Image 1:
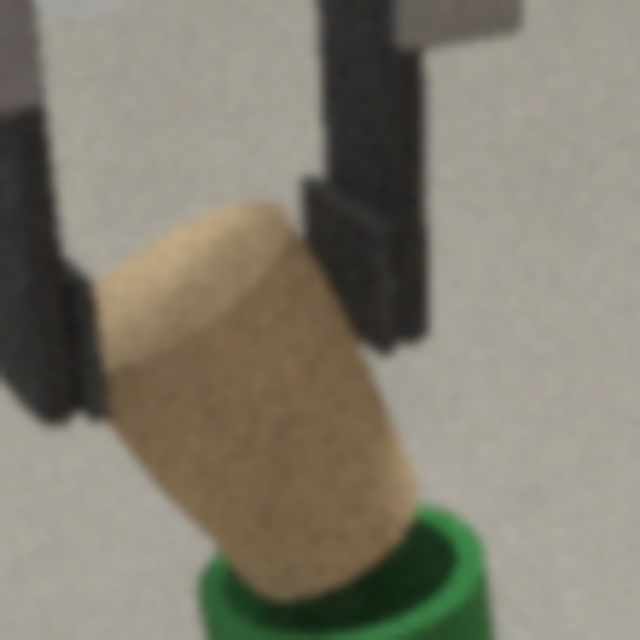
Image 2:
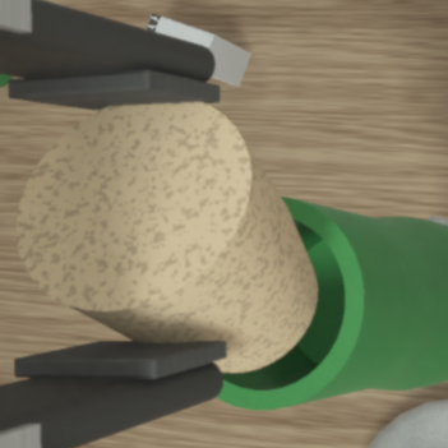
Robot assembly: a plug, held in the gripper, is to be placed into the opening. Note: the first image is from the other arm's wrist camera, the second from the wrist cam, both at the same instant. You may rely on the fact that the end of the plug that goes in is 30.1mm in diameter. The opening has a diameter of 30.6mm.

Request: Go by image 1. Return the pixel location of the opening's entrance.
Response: [340, 569]

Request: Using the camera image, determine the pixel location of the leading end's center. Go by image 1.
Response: [333, 529]

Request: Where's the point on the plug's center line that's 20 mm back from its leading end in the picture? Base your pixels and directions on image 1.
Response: [254, 409]

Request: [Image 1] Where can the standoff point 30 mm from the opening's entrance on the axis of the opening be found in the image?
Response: [304, 357]

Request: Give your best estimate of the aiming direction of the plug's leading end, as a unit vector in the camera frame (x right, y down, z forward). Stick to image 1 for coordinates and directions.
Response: [0.47, 0.74, 0.49]

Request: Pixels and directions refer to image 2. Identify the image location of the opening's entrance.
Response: [263, 301]

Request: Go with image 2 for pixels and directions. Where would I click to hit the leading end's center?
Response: [246, 301]

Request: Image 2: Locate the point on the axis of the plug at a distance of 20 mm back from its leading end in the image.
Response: [195, 254]

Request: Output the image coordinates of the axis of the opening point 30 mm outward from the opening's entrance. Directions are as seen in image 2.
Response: [162, 300]

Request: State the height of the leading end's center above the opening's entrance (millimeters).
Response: 6

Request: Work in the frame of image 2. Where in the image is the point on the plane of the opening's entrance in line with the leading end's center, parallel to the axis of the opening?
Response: [263, 301]

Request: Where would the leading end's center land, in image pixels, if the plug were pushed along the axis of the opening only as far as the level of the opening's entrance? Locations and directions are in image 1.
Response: [340, 569]

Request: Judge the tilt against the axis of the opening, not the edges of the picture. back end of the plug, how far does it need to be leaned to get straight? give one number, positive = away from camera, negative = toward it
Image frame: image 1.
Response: +3°

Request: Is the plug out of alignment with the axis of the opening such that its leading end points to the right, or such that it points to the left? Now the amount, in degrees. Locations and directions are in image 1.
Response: 21° right

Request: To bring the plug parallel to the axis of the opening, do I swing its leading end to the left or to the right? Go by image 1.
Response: left

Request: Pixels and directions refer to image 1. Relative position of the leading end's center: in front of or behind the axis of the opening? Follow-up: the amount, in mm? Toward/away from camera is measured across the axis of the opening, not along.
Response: 0 mm
